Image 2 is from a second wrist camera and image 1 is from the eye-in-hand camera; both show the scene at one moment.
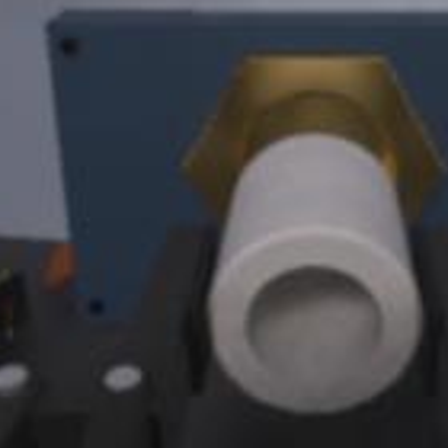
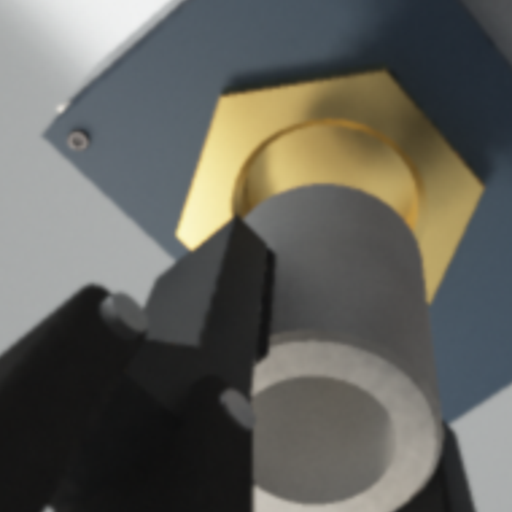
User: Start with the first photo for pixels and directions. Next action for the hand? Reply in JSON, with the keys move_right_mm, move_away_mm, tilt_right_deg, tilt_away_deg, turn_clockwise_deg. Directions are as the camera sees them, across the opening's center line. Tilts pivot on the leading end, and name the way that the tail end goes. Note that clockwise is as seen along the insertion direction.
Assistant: {"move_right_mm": -0.1, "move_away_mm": 0.0, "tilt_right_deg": 0, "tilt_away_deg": 0, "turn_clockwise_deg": 0}
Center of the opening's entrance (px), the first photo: (314, 171)
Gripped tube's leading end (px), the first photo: (314, 212)
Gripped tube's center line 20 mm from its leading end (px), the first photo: (314, 252)
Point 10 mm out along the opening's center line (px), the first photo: (314, 186)
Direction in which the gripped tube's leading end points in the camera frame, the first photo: [0.00, -0.37, 0.93]
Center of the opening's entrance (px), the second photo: (329, 212)
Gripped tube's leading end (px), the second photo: (325, 272)
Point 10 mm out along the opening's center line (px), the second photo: (328, 233)
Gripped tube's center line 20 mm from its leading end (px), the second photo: (321, 331)
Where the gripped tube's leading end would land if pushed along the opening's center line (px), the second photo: (329, 211)
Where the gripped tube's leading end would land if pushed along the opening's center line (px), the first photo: (315, 171)
